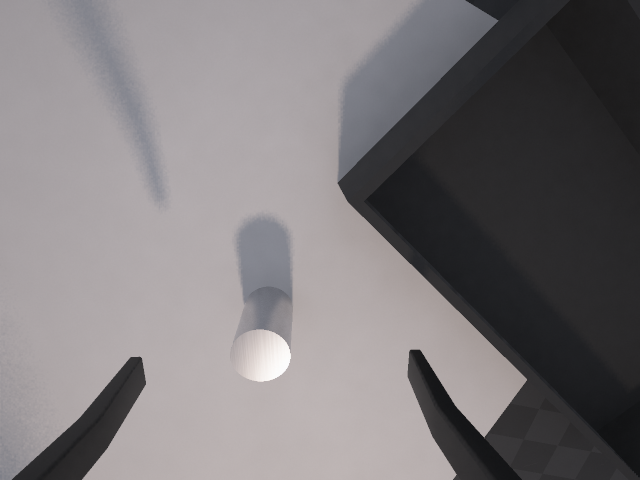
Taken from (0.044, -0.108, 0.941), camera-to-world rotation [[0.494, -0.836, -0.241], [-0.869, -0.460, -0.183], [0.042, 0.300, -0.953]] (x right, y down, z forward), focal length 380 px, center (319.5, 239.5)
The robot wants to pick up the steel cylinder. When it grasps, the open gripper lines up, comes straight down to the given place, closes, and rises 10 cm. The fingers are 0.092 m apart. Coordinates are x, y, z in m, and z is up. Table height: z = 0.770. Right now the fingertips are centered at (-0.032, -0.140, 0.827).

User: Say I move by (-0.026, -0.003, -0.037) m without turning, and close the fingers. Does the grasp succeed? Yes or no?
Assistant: No

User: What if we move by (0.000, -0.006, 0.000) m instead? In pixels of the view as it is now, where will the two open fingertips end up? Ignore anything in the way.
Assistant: (161, 378) and (423, 370)

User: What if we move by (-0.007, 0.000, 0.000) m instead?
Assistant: (135, 387) and (396, 379)

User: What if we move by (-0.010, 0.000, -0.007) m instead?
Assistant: (141, 380) and (388, 373)

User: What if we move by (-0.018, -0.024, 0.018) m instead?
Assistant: (173, 476) and (453, 465)

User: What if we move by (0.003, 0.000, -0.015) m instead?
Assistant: (163, 339) and (403, 333)
